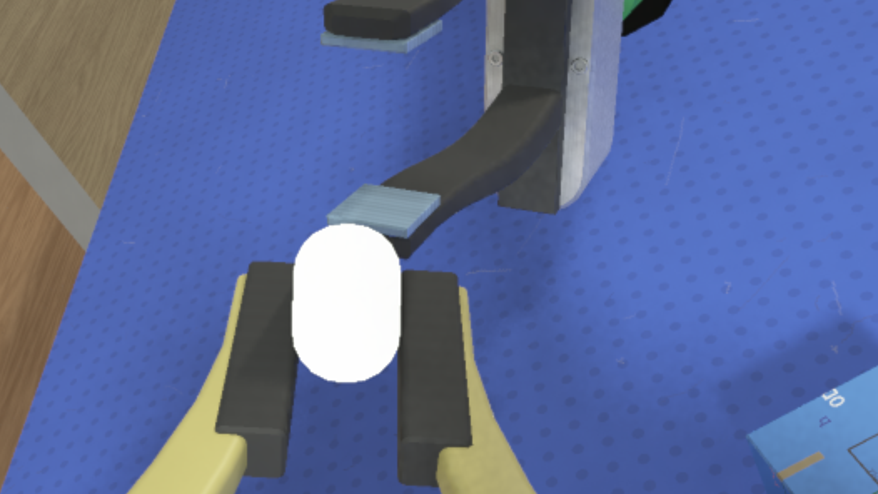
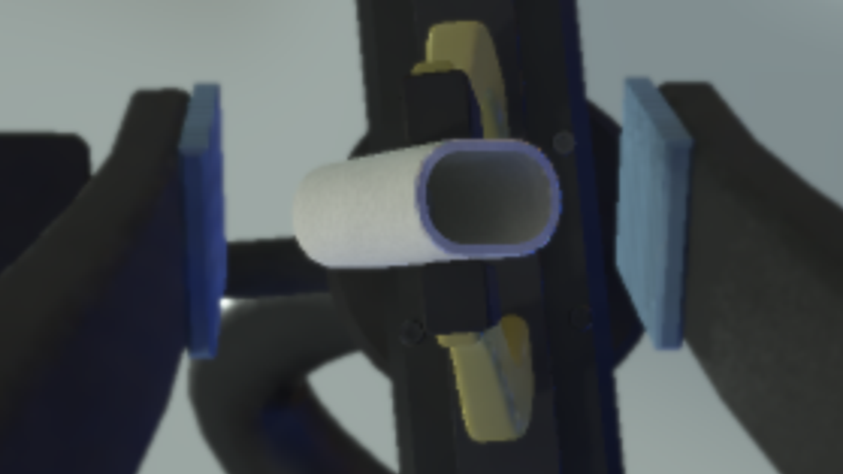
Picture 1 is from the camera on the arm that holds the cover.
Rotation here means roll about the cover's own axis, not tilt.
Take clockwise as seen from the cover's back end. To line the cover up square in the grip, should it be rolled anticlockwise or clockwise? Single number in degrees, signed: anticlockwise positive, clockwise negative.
-2
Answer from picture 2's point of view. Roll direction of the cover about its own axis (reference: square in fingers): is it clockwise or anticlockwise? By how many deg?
2° clockwise
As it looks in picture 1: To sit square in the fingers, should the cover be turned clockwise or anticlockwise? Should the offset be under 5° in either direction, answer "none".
none
